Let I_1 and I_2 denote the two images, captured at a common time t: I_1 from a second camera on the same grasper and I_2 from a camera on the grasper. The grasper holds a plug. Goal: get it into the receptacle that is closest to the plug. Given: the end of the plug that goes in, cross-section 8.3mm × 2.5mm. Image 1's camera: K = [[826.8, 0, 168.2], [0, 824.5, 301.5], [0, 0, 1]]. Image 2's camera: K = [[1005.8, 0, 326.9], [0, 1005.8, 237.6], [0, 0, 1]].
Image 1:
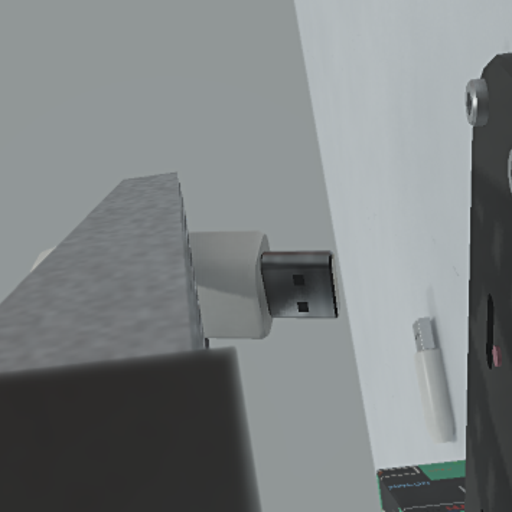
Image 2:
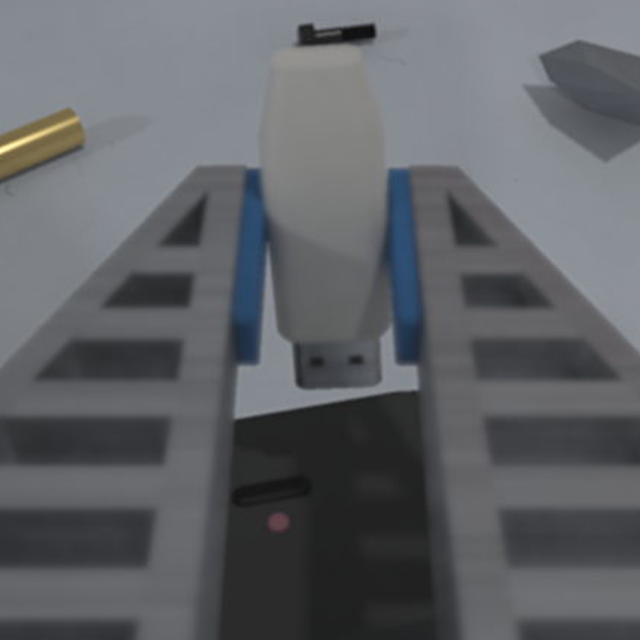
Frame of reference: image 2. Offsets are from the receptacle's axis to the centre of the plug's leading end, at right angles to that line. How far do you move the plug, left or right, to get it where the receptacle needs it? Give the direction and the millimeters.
7 mm left

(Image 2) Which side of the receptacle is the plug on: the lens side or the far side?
the far side

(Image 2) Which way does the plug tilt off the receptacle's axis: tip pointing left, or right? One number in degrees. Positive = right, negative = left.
2

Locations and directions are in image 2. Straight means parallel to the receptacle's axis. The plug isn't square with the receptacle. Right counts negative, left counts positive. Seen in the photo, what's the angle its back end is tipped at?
2°

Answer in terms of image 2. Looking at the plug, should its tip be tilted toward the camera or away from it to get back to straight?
away

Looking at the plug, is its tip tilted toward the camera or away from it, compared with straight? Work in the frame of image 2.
toward

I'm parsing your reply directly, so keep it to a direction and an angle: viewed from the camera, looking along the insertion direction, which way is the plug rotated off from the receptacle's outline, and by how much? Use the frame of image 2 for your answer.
clockwise 12°

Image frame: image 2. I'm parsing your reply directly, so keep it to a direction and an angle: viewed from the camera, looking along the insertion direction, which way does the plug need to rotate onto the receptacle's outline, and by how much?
counterclockwise 12°
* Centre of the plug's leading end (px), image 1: [336, 285]
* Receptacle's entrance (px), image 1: [489, 332]
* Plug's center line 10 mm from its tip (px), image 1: [237, 285]
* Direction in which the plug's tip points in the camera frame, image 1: [0.94, 0.01, -0.33]
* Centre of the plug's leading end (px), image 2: [338, 382]
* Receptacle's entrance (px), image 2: [271, 491]
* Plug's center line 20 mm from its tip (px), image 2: [325, 192]
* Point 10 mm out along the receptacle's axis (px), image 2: [266, 425]
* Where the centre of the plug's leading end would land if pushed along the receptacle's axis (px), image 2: [340, 481]
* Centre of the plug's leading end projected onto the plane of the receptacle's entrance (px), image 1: [493, 272]
